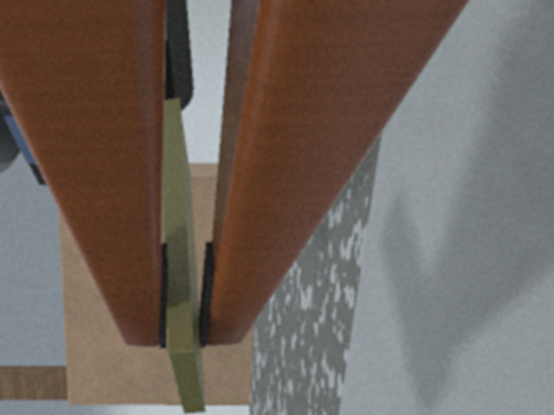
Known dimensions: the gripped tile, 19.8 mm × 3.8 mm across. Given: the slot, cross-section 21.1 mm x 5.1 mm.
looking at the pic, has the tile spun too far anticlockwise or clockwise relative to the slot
anticlockwise
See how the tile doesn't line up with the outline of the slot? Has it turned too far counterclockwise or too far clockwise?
counterclockwise
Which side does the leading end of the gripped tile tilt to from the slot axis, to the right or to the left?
right
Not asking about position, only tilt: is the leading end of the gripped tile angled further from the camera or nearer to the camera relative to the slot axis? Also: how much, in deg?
further, 5°
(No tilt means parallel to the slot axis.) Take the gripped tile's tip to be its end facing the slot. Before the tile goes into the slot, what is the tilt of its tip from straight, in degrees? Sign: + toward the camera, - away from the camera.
-5°
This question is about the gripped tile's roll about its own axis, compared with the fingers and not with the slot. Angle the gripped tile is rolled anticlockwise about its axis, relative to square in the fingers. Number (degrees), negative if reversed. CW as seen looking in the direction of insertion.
9
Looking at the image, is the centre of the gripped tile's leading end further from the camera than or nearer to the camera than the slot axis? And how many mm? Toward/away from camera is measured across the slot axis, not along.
nearer, 2.4 mm
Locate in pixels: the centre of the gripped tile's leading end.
[176, 139]
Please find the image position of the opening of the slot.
[161, 68]
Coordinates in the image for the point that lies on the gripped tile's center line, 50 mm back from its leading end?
[186, 340]
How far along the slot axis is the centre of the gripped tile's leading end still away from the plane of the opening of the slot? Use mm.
25.2 mm
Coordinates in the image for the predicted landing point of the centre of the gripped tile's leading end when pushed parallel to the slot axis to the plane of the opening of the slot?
[160, 59]
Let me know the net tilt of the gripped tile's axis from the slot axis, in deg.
7°
